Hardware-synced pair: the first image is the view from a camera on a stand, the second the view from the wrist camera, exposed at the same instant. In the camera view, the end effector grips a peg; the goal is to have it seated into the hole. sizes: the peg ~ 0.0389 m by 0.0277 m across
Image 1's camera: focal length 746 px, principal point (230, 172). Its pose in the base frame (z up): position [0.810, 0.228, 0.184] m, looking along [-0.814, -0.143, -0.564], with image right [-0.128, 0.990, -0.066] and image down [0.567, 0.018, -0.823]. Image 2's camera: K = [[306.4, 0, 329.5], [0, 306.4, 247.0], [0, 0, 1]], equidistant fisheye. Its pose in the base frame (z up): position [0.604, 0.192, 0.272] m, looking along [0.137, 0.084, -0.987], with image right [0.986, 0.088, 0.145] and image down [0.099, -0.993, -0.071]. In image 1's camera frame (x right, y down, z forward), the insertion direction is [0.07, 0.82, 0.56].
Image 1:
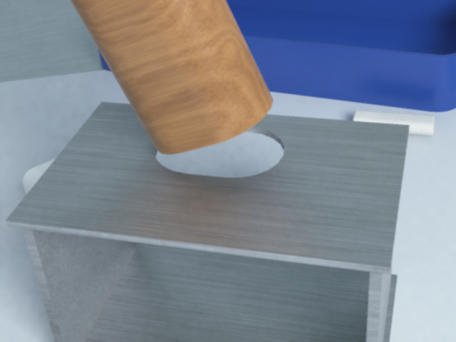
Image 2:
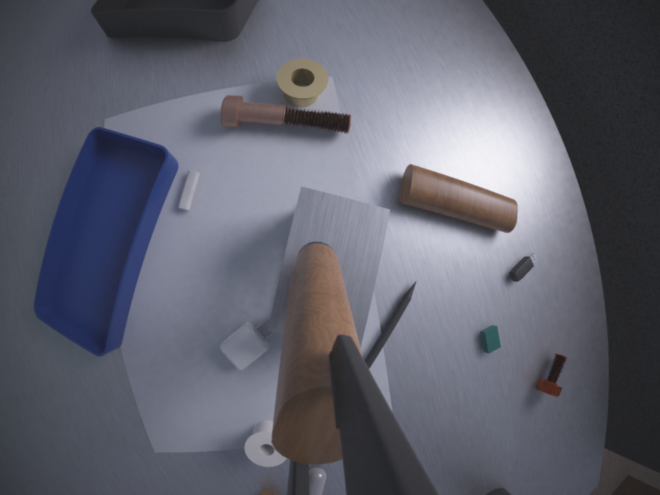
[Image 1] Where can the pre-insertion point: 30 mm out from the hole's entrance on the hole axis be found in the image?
(211, 58)

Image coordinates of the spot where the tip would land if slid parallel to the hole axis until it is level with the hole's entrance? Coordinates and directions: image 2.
(313, 271)

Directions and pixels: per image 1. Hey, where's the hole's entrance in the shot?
(219, 149)

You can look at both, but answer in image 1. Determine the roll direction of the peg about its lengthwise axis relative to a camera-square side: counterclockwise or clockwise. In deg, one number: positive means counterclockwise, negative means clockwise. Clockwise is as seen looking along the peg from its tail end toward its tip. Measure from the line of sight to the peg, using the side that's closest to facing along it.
-31

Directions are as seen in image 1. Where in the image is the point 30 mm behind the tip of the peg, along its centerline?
(166, 33)

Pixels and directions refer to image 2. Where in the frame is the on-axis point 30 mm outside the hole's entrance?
(319, 269)

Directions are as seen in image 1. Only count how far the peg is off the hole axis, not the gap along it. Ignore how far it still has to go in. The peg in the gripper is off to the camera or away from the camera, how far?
Away from the camera, 1.2 mm.

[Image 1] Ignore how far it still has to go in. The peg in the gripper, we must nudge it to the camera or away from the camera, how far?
To the camera, 1.2 mm.

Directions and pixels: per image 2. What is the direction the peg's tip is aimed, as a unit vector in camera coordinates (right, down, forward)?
[-0.06, -0.30, 0.95]

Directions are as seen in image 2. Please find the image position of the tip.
(314, 271)

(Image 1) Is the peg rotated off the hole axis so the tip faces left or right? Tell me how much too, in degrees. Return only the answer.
Right, 21 degrees

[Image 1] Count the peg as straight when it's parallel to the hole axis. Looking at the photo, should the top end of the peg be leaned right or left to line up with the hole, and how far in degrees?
Right, 21°

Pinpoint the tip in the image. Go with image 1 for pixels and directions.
(213, 122)

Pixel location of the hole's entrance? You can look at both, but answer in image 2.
(314, 269)

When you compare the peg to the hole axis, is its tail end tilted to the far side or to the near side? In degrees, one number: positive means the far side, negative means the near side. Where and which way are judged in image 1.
7

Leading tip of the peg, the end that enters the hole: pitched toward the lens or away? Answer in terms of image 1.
Toward the lens

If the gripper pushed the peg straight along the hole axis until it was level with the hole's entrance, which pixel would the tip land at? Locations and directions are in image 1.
(215, 147)

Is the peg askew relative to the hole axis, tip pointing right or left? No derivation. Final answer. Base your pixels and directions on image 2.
Right

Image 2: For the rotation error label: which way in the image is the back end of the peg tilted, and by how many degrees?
Left, 4°

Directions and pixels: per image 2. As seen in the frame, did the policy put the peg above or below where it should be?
Below

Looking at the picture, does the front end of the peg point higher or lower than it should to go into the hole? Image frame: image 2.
higher

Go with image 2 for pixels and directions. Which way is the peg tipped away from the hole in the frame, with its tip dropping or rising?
rising
